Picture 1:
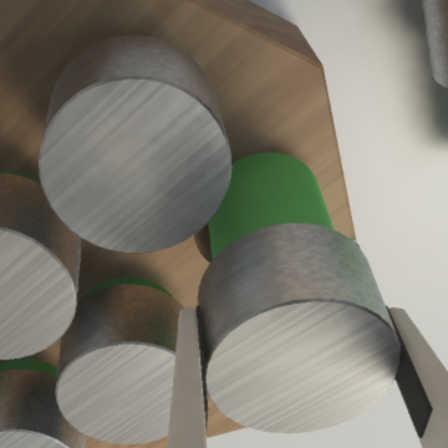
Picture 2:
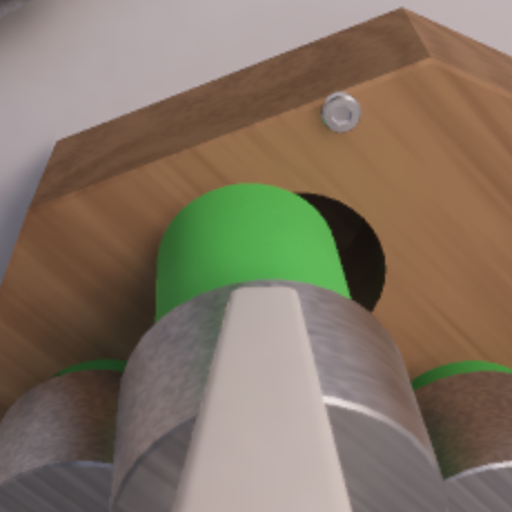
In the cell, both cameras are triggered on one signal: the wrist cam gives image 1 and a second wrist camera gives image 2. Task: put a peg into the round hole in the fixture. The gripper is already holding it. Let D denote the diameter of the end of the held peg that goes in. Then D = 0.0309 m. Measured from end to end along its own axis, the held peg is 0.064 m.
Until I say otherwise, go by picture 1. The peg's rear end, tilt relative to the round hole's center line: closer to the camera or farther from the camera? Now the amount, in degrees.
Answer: farther, 2 degrees
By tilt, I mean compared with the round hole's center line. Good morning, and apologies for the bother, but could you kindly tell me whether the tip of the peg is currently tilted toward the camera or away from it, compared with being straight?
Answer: Toward
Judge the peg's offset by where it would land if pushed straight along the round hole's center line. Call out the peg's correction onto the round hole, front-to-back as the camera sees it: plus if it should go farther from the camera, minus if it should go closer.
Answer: +6.9 mm
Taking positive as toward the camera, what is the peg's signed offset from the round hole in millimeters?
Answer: +6.9 mm
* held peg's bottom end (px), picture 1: (263,203)
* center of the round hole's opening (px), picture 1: (249,227)
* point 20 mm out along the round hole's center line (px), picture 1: (260,268)
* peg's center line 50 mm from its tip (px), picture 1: (291,328)
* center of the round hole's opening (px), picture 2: (295,275)
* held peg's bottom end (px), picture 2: (247,265)
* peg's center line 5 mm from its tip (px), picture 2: (249,279)
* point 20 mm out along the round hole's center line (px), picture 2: (301,336)
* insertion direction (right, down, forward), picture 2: [-0.03, -0.49, 0.87]
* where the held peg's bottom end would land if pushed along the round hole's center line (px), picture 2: (247,262)
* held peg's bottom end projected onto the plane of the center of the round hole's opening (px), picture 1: (262,201)
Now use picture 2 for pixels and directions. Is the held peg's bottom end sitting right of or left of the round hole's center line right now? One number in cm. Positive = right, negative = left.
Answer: -0.82
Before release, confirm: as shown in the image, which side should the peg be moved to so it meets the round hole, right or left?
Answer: Right
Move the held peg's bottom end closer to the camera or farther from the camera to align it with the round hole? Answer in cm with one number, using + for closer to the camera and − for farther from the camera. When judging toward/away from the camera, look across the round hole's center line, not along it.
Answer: -0.32
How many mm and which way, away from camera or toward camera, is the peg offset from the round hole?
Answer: 3.2 mm toward the camera.
